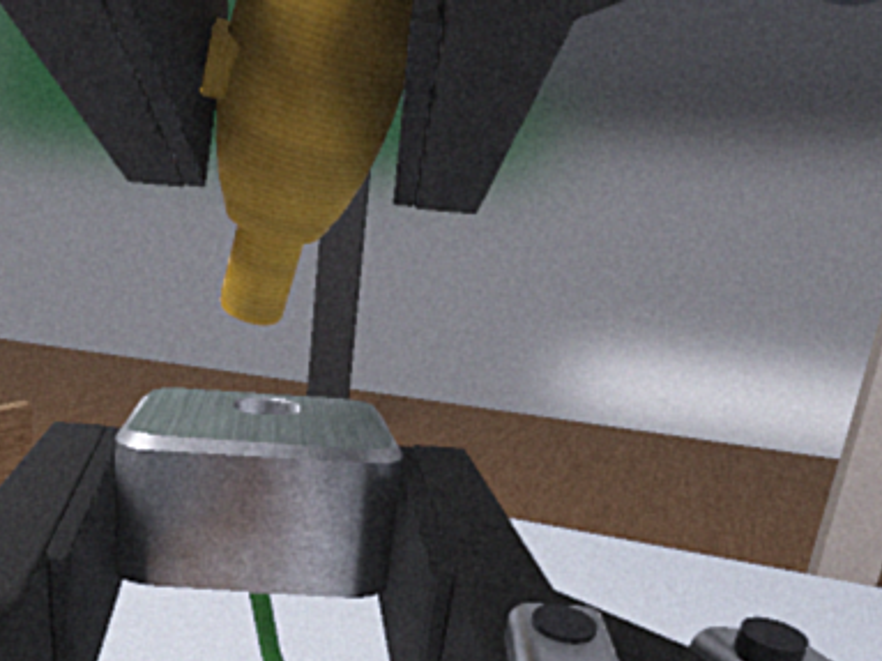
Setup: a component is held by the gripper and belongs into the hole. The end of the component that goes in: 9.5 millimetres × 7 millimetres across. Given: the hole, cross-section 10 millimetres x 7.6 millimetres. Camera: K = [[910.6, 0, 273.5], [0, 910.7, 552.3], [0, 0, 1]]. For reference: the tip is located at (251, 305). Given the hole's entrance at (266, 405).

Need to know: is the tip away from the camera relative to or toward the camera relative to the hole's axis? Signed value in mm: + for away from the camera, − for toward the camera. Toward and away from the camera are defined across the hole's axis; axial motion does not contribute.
-6.5

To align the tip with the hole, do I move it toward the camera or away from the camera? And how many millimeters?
6.5 mm away

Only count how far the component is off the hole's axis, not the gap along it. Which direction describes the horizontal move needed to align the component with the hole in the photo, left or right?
Right

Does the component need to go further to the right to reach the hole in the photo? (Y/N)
Y

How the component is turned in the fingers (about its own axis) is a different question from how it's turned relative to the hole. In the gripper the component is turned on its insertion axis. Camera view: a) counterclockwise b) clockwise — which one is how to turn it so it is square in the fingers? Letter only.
b

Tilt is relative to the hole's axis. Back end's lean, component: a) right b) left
a

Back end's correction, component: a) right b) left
b

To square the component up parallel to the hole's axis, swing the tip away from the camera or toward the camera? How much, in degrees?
19° toward

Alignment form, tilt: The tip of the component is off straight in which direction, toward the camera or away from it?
The tip is off straight by 19° away from the camera.

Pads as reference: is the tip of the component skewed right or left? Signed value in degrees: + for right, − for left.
-12

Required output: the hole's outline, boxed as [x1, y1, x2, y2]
[234, 397, 297, 414]

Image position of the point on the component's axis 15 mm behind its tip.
(287, 168)

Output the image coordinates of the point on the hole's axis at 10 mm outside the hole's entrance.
(271, 321)

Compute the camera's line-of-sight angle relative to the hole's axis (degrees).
79

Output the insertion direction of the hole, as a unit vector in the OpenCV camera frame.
[-0.07, 0.94, 0.34]

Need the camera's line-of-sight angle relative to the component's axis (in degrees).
66

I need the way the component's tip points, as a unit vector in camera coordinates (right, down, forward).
[-0.26, 0.75, 0.61]

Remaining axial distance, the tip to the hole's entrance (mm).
12.2 mm

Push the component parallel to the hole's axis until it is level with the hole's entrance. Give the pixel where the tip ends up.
(245, 415)

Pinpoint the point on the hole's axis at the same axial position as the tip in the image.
(272, 302)

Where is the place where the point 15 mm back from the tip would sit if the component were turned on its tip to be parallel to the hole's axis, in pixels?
(259, 157)
